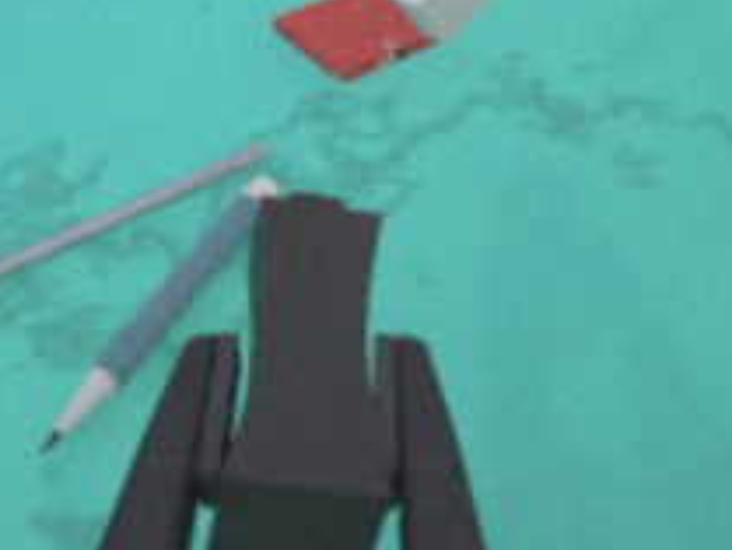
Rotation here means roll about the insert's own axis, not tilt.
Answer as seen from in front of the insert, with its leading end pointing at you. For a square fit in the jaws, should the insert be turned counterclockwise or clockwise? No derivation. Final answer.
clockwise
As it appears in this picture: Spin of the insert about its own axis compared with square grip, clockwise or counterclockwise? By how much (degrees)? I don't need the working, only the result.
clockwise, 11 degrees
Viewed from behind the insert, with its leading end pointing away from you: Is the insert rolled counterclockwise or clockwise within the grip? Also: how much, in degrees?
clockwise, 11 degrees
